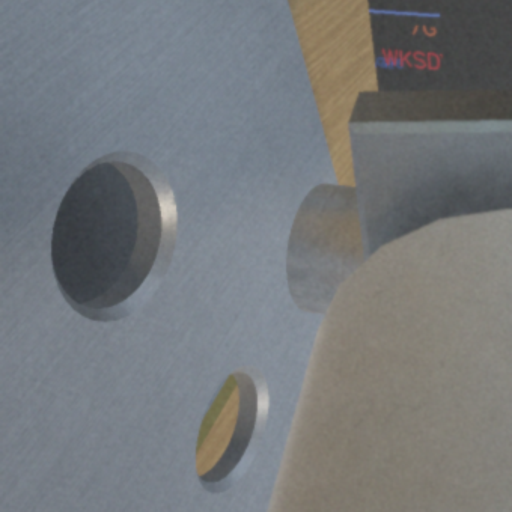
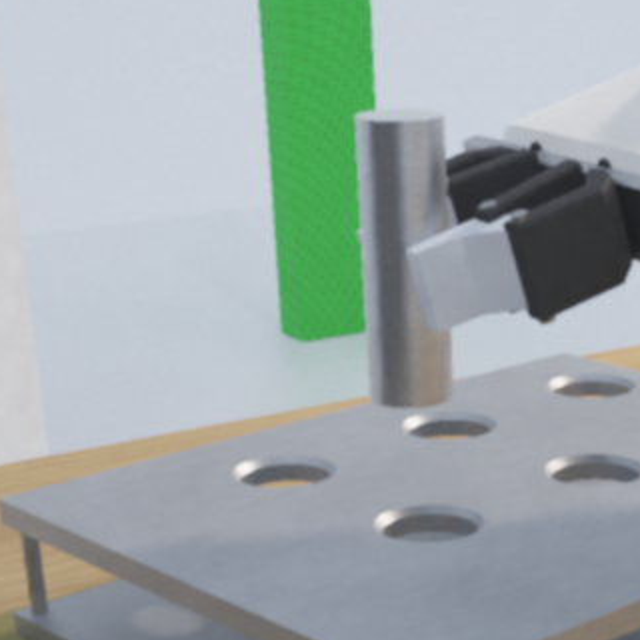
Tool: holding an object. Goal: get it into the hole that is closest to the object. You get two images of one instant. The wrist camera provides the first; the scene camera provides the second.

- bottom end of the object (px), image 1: (319,247)
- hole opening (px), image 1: (121,236)
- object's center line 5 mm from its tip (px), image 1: (346,251)
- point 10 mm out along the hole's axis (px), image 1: (170,244)
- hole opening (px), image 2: (429,523)
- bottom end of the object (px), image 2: (411,396)
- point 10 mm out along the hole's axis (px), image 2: (428,488)
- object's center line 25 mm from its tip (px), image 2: (407,302)
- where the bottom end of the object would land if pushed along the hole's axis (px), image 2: (416,526)
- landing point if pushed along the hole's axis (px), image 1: (136,219)
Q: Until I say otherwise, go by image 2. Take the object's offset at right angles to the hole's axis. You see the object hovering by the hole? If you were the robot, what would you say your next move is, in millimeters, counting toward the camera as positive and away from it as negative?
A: -2.9 mm
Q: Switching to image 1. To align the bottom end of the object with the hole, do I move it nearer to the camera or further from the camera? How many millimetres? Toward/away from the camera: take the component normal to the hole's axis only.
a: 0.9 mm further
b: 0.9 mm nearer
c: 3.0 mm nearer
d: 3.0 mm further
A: c
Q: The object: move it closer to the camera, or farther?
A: Closer
